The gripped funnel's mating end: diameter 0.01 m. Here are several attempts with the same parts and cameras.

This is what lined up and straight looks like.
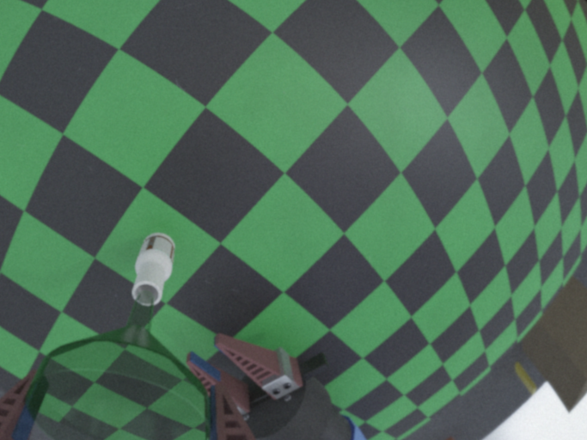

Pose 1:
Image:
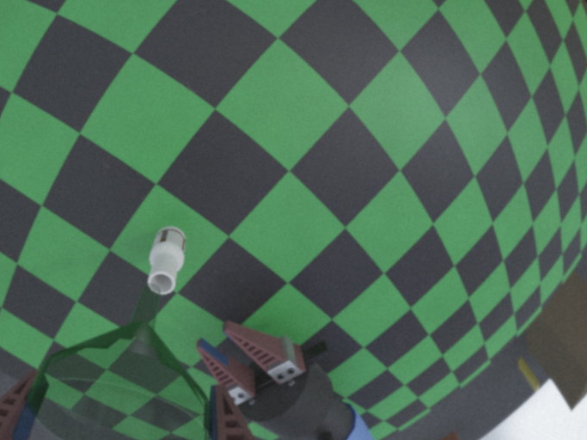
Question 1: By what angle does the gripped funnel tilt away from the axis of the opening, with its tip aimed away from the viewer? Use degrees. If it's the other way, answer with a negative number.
-3

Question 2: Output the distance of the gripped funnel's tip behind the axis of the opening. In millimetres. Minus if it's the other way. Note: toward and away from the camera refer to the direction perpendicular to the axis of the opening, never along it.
-6.0

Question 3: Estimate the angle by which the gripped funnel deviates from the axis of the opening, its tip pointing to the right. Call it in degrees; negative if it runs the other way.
+1
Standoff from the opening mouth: 15.9 mm

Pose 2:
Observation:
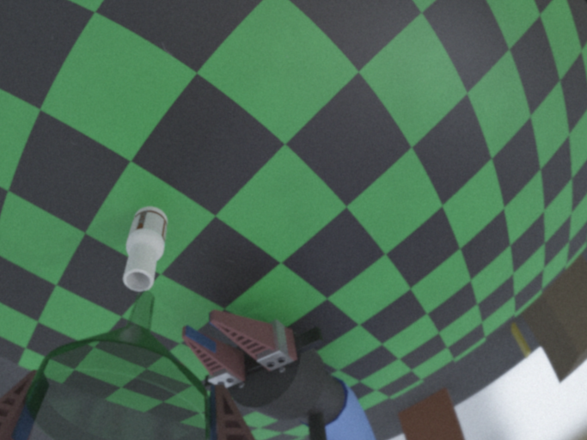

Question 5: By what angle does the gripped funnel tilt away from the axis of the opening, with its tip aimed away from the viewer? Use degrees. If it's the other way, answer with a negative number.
+11

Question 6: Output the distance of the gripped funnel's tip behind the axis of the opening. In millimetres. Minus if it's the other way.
+5.5

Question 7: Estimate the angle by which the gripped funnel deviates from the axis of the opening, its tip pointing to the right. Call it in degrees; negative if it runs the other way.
+3
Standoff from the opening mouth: 4.0 mm

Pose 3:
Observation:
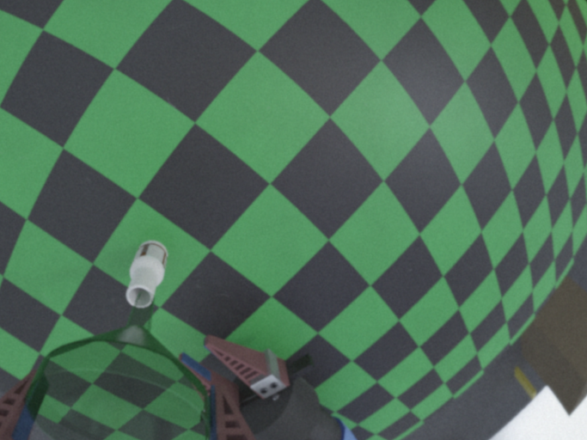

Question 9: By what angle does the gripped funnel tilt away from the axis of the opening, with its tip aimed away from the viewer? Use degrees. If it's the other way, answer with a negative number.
-1

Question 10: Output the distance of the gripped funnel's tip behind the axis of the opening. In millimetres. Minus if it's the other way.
-8.6

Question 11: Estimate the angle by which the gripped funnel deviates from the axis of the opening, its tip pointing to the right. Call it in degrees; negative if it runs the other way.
0
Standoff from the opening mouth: 11.8 mm

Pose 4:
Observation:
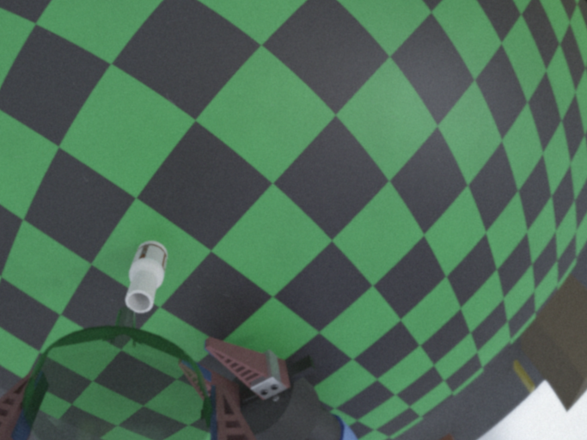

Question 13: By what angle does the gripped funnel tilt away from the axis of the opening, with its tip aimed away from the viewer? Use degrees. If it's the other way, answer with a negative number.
+13

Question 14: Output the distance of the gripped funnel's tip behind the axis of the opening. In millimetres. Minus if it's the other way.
+1.6

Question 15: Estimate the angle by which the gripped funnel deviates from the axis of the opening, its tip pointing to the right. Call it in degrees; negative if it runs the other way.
-5
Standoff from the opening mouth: 9.4 mm
